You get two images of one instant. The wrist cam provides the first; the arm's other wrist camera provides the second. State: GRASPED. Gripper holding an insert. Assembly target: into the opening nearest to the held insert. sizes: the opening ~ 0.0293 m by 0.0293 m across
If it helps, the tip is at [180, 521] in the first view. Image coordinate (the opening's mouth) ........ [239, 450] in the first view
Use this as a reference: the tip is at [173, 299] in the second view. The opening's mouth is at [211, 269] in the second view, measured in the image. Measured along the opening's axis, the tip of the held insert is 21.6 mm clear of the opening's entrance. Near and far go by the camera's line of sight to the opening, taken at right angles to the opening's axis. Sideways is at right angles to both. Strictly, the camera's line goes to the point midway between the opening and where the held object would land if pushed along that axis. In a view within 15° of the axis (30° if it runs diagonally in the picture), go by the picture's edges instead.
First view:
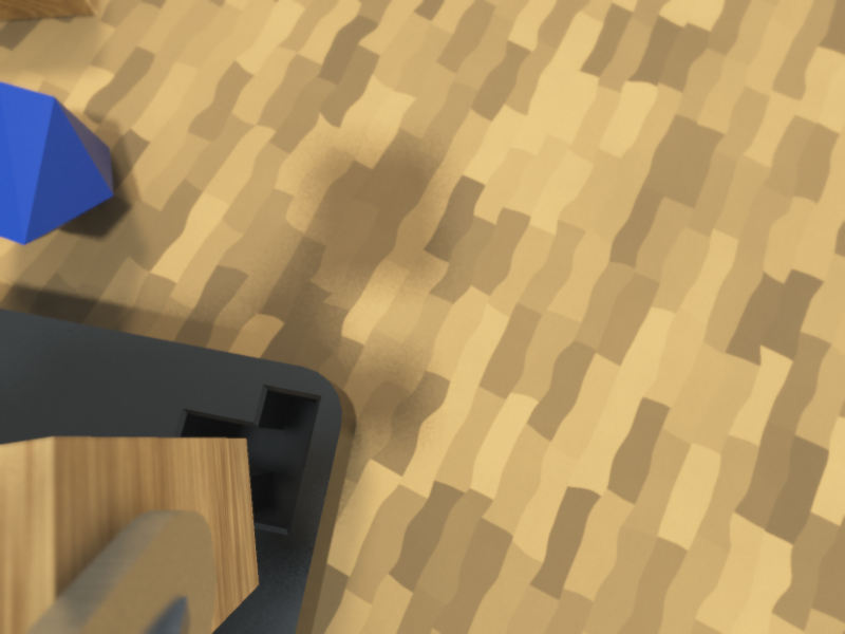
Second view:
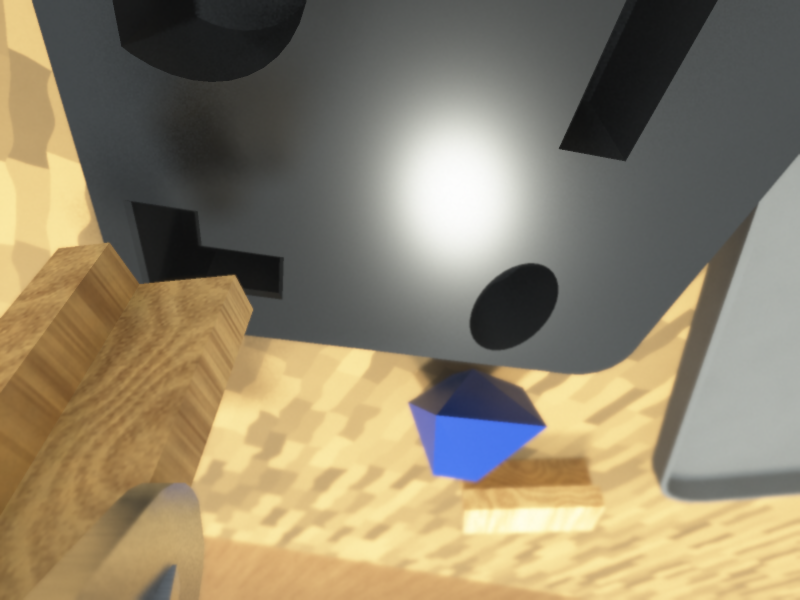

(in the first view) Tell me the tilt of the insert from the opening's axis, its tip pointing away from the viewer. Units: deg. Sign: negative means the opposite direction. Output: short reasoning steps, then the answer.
Tip at [180, 521]
30 mm back along its center line: [86, 557]
If it were straight, that would be at [77, 555]
The difference has a component of 9.5 px toward the viewer
At about 7.97 px/mm, that's 9.5 / 7.97 = 1.2 mm
Its back end leans asin(1.2 / 30) = 2° that way, so its tip points away from the viewer
So: 2

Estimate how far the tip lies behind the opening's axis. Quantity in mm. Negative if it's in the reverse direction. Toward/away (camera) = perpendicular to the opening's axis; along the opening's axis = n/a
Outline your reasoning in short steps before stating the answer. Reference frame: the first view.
The first view: tip at [180, 521], opening at [239, 450]
The second view: tip at [173, 299], opening at [211, 269]
Let g be the gap along the axis, d the offset away from the first view's camera, and s the offset downward in the first view
s ≈ 11.9 mm
In the first view it looks 9.7 mm out along the axis: 0.32 g + 0.94 d - 0.13 s = 9.7
In the second view it looks 7.1 mm out along the axis: 0.72 g - 0.44 d - 0.54 s = 7.1
Solving: g = 21.6 mm, d = 4.6 mm
So: 4.6

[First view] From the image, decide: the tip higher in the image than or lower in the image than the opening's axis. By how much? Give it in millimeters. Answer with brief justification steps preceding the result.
Tip at [180, 521], opening at [239, 450]
Gap along the axis ≈ 21.6 mm
Pushed straight in, it lands at [223, 507]
Its miss has a component of 54.2 px toward the bottom of the picture
Scale that way ≈ 4.54 px/mm
Offset = 54.2 / 4.54 = 11.9 mm
So: 11.9 mm lower

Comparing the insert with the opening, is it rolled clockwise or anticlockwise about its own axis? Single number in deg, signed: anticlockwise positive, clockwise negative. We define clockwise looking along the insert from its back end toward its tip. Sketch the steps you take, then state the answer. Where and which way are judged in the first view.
Across its tip, its midline runs from [176, 449] to [185, 598]
Matched to the opening, that would run from [200, 450] to [159, 598]
So it's rolled about 20° anticlockwise
So: 20

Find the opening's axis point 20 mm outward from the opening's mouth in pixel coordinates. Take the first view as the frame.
[204, 451]

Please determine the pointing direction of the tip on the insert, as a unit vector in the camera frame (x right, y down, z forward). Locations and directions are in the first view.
[-0.04, 0.23, 0.97]

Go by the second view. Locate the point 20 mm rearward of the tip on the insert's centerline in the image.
[123, 396]

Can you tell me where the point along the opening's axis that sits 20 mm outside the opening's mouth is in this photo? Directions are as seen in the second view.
[183, 338]

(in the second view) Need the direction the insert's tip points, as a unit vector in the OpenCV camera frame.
[0.04, -0.71, 0.71]

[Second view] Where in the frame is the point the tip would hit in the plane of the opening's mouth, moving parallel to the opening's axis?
[207, 223]

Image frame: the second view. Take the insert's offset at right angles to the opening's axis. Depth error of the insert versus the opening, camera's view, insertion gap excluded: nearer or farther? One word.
nearer

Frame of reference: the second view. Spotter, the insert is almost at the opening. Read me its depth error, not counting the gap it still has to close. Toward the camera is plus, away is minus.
+12.1 mm
